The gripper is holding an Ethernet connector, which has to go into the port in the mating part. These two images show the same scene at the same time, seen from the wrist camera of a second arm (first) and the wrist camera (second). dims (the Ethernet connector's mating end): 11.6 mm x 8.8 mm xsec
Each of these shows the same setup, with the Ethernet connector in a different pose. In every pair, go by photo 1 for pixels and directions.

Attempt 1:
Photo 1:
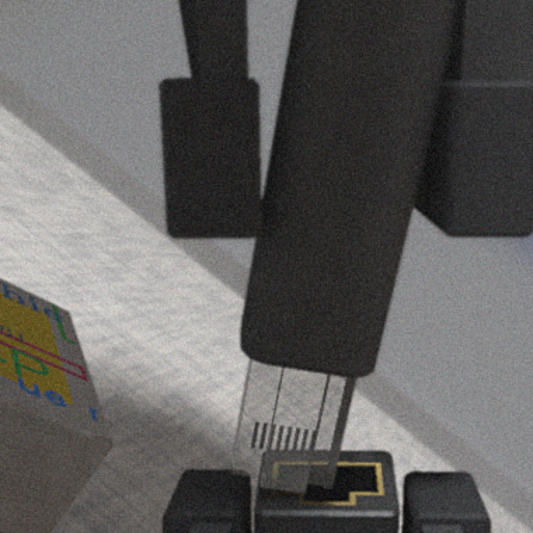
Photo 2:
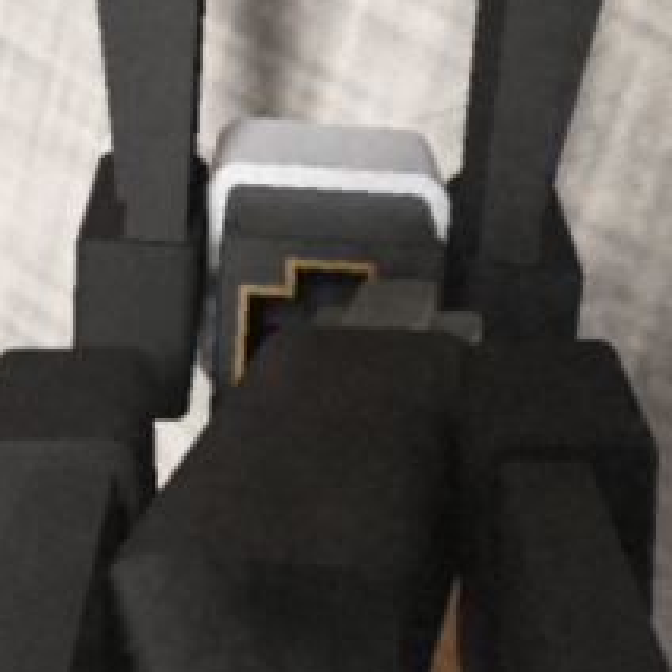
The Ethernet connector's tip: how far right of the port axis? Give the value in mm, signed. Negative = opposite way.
-5

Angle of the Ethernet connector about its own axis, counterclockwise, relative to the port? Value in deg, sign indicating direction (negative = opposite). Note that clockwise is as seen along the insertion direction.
4.7

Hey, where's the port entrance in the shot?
(327, 478)

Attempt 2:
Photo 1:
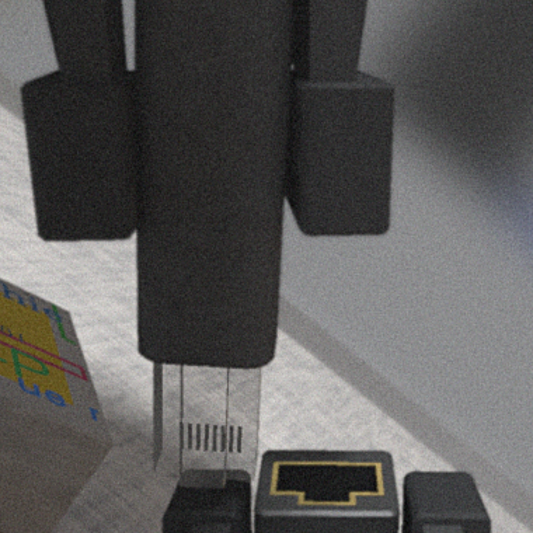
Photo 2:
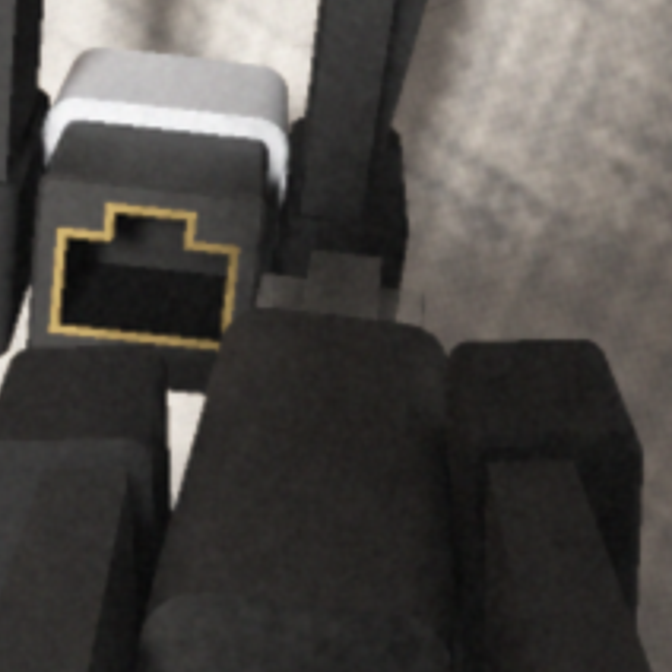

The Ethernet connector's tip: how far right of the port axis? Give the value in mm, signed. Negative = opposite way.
-14

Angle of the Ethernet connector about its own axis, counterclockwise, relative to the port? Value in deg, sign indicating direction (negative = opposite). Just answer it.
0.7

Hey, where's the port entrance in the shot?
(327, 478)

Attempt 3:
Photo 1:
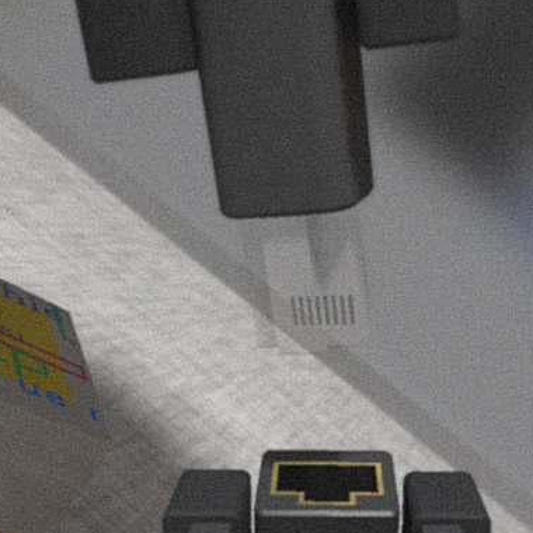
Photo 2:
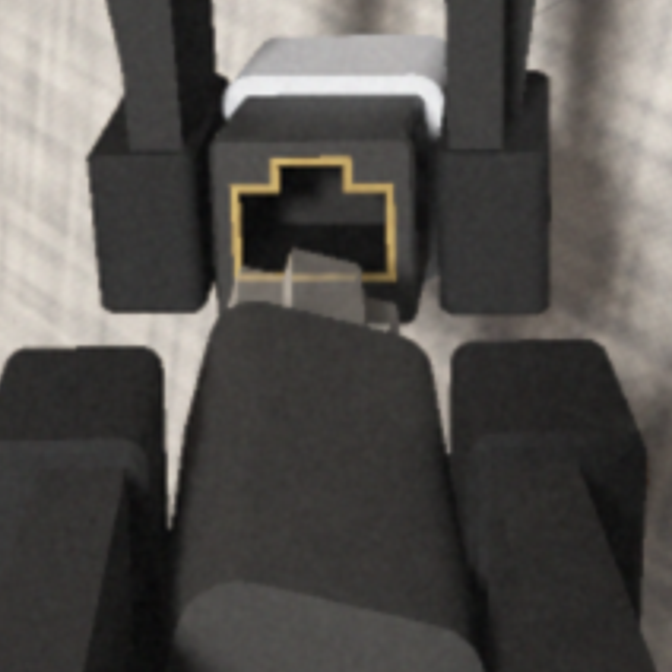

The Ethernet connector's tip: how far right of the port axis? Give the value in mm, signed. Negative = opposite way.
-1

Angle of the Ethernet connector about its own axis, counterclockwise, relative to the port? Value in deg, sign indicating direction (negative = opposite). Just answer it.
-16.9

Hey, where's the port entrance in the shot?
(327, 478)

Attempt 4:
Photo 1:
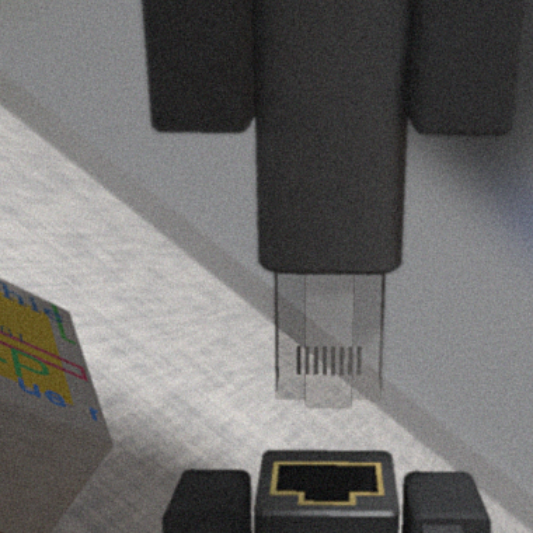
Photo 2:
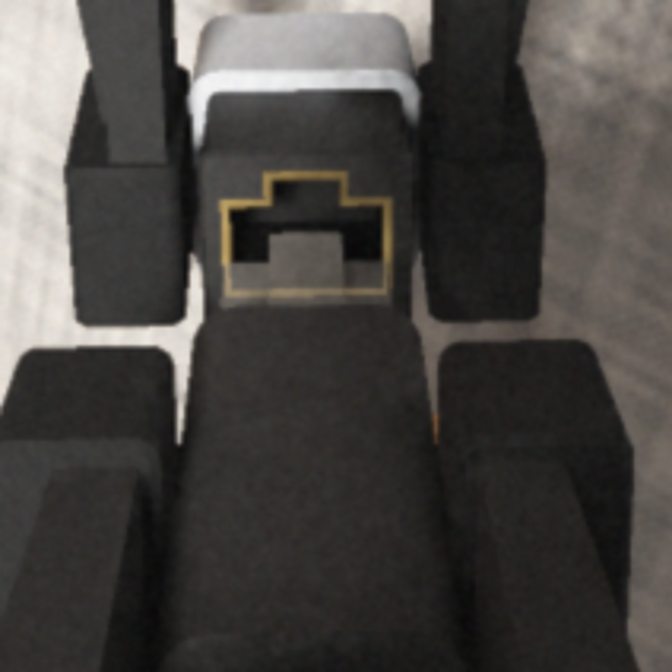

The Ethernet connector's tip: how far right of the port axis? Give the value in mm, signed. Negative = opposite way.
0

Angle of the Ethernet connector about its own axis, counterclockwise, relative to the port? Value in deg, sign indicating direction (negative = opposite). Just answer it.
0.0

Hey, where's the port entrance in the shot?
(327, 478)

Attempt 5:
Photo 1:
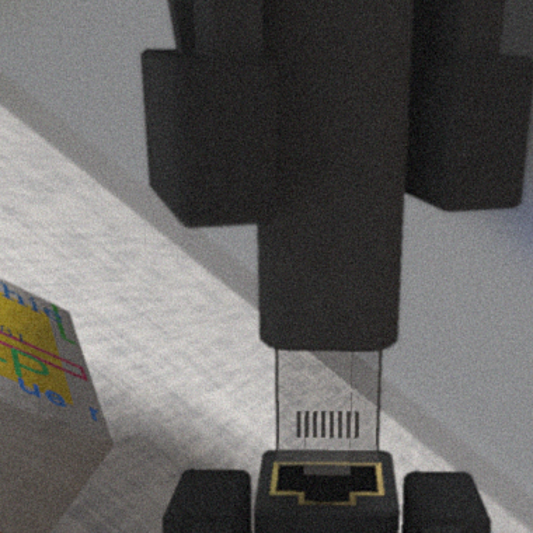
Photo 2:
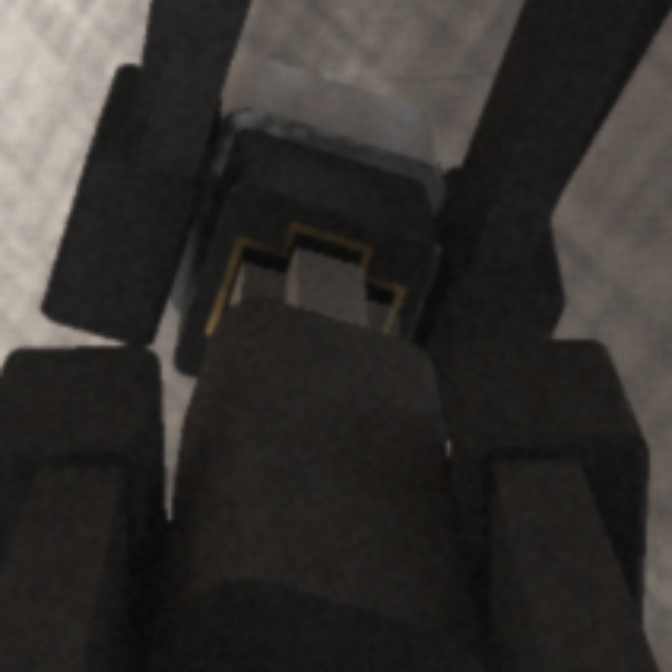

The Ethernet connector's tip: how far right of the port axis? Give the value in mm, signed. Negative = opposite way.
0

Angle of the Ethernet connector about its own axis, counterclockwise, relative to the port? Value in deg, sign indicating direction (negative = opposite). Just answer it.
0.0

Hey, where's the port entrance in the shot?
(327, 478)
